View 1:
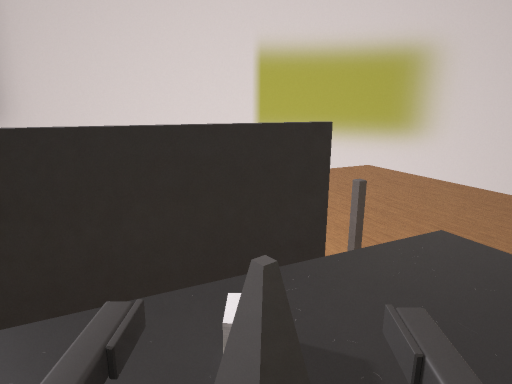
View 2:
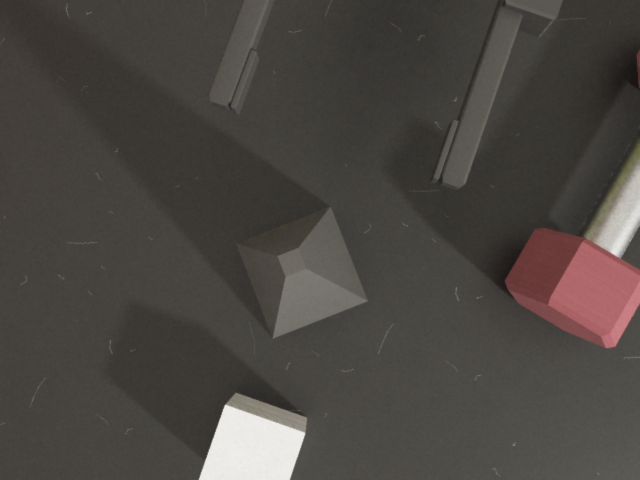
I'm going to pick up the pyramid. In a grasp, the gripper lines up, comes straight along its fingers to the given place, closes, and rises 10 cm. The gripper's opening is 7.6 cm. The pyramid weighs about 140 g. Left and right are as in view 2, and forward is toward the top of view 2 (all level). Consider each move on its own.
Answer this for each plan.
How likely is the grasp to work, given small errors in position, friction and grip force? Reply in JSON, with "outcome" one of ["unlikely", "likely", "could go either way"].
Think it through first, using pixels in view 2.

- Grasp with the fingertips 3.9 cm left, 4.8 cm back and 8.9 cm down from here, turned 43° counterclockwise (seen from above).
Open fingertips: (179, 310) and (321, 248)
Their height above the table: 3.8 cm
Way in: a finger hits the pyramid at (310, 221).
Answer: {"outcome": "unlikely"}

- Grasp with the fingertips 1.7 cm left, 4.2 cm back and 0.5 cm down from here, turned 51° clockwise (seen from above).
Open fingertips: (254, 166) and (323, 357)
Their height above the table: 12.2 cm
Way in: clear.
The fingers overlap it by 0.7 cm from their tips.
Width at the pads: 1.0 cm
Once gripped, the pads press on it about 10° from head-on.
Weight: about 140 g
Center of mass: (299, 270)
The pads can hold that.
Answer: {"outcome": "likely"}

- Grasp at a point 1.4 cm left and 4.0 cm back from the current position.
Open fingertips: (198, 218) and (393, 287)
Their height above the table: 12.7 cm
Way in: clear.
The fingers overlap it by 0.2 cm from their tips.
They meet a corner or a slope.
That's too steep for friction to hold.
Answer: {"outcome": "unlikely"}

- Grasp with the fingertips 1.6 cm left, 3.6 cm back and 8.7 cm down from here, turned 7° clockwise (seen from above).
Open fingertips: (229, 221) and (366, 289)
Their height above the table: 3.9 cm
Way in: clear.
The fingers overlap it by 2.4 cm from their tips.
They meet a corner or a slope.
That's too steep for friction to hold.
Answer: {"outcome": "unlikely"}

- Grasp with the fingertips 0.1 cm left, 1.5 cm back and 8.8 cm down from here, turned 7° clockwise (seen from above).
Open fingertips: (260, 178) and (397, 246)
Their height above the table: 3.8 cm
Way in: clear.
Between the pads: nothing. They close 0.2 cm short of it.
Answer: {"outcome": "unlikely"}
